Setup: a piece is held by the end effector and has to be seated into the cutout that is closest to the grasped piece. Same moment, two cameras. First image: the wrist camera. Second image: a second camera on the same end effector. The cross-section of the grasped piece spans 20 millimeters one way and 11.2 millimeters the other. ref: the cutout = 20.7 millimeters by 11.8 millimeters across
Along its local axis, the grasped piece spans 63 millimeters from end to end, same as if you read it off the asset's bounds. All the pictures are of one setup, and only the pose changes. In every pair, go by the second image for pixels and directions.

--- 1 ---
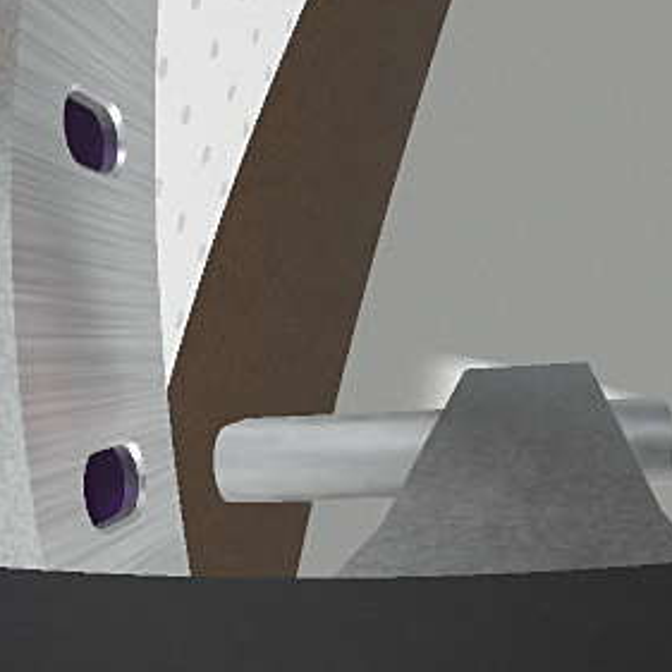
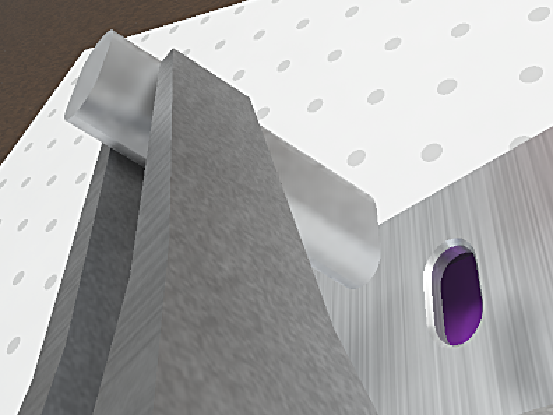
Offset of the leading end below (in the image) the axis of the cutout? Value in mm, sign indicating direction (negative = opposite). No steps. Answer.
2.0
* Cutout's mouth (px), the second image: (451,290)

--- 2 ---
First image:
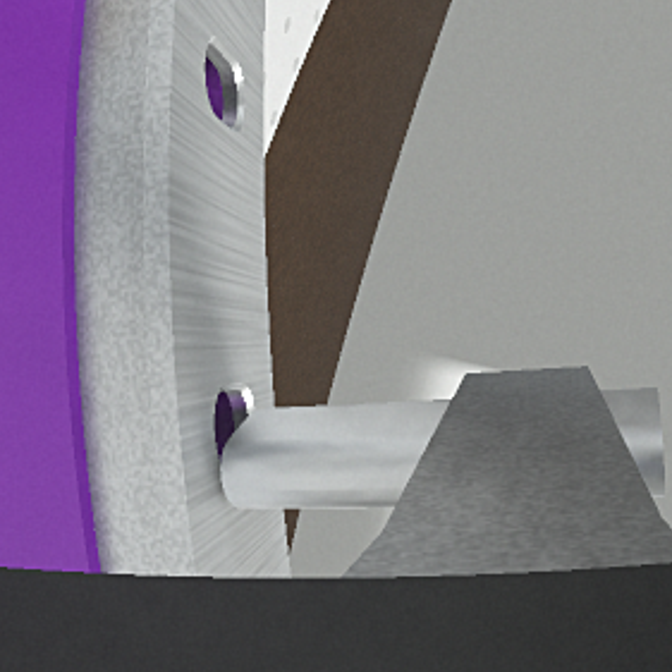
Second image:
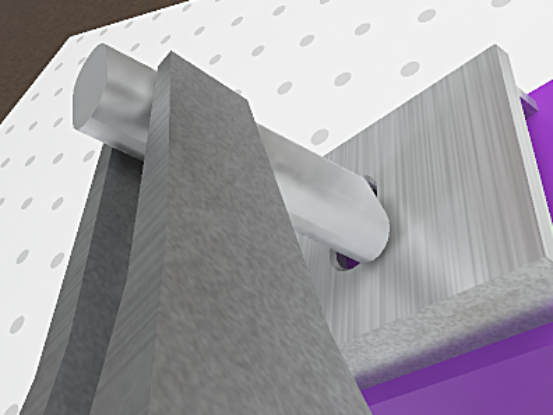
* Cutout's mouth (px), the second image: (353,220)

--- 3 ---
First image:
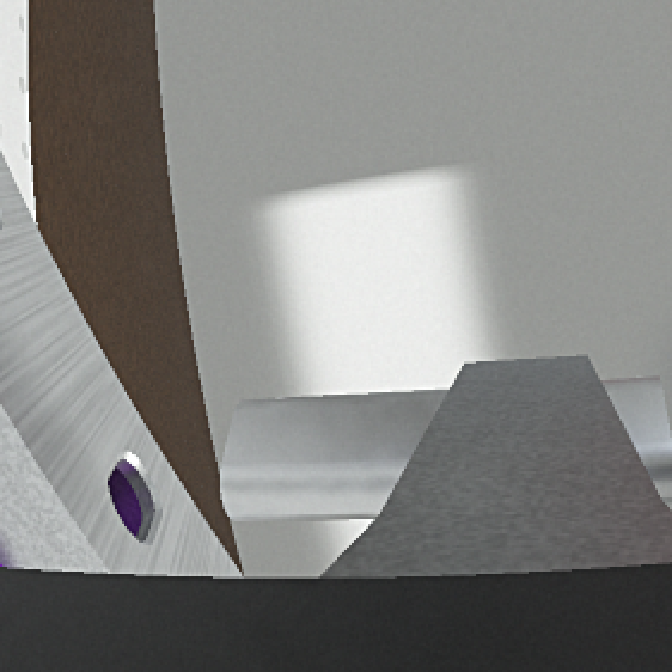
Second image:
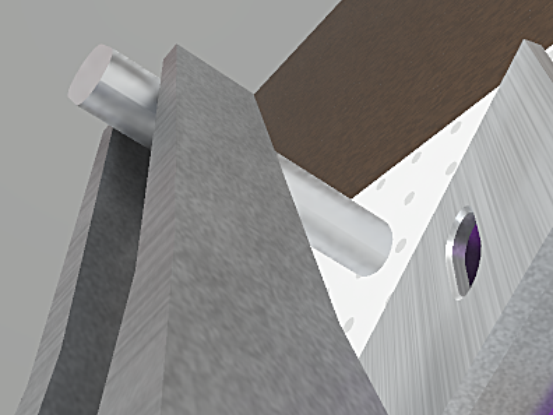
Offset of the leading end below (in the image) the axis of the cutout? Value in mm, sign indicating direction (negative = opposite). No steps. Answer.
6.0
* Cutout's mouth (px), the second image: (462,250)

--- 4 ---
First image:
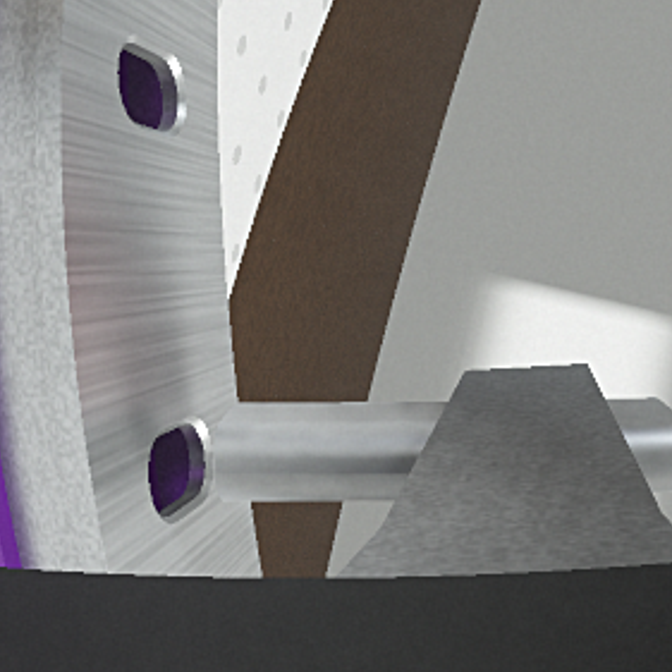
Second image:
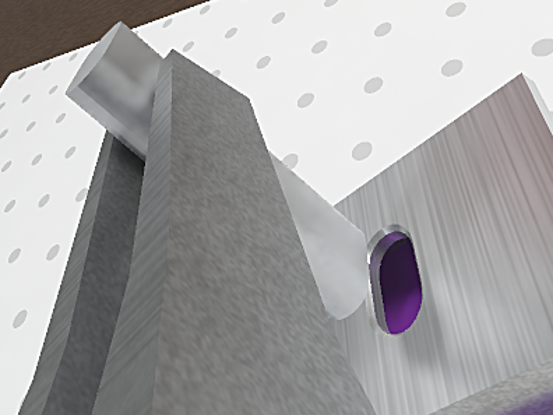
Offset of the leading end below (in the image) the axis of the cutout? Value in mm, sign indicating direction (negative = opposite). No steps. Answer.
3.4
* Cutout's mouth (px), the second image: (390,277)

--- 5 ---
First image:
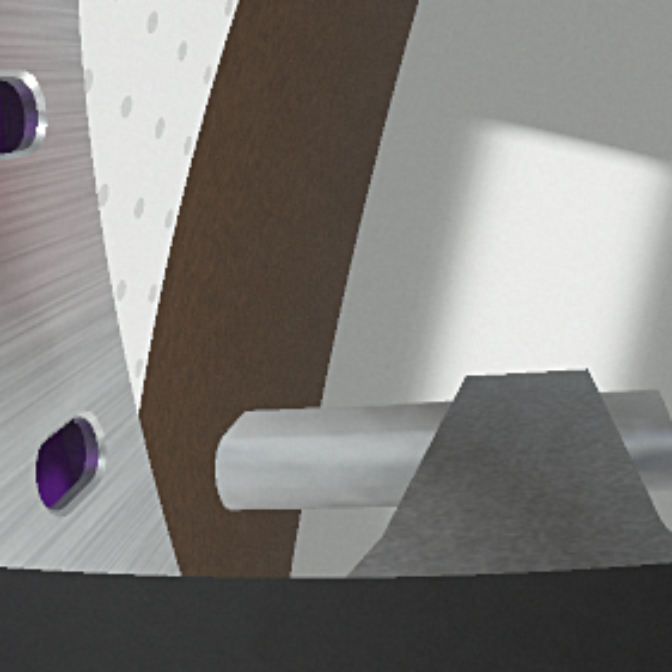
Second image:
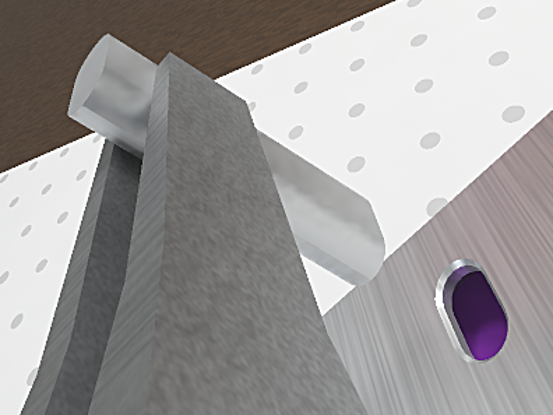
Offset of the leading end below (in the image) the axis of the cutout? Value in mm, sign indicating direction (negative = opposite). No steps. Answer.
0.0
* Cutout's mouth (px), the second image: (469,308)
